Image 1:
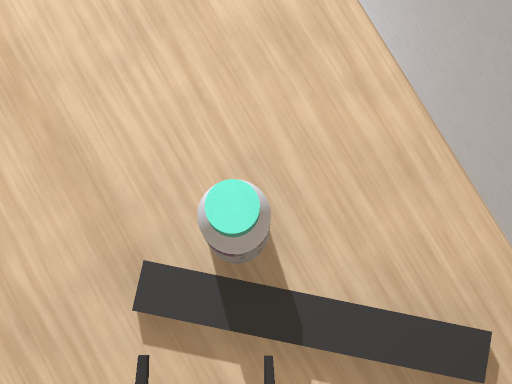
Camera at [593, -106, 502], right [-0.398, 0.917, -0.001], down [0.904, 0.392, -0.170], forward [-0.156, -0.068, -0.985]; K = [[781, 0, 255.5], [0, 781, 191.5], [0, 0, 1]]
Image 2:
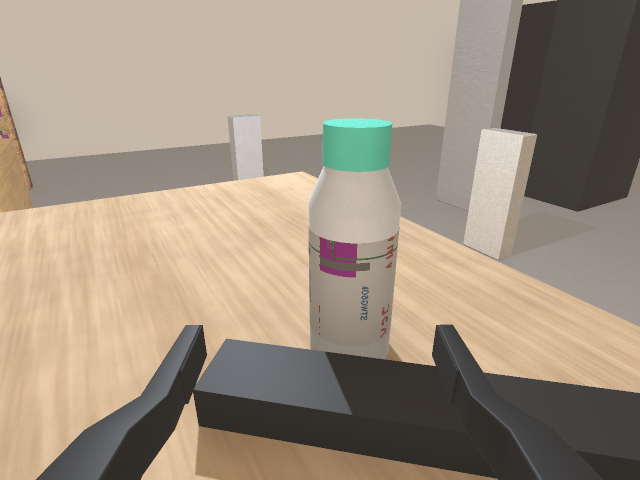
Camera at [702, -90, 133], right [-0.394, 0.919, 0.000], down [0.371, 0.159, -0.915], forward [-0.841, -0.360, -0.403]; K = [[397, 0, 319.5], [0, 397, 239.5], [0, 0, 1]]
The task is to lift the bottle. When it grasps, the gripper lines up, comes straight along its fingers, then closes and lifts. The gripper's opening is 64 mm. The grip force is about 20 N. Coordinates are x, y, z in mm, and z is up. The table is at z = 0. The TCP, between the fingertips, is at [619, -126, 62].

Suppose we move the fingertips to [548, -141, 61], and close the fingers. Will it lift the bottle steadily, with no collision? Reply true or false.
true

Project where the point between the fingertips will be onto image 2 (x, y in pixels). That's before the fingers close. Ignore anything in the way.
[351, 240]

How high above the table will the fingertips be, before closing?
61 mm

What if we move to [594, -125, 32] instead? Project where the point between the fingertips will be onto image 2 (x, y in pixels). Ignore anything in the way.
[347, 369]

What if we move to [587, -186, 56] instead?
[215, 270]

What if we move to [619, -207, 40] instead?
[120, 334]

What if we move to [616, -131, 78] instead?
[305, 281]

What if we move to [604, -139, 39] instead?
[300, 360]

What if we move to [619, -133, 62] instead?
[297, 334]

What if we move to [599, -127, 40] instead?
[339, 357]
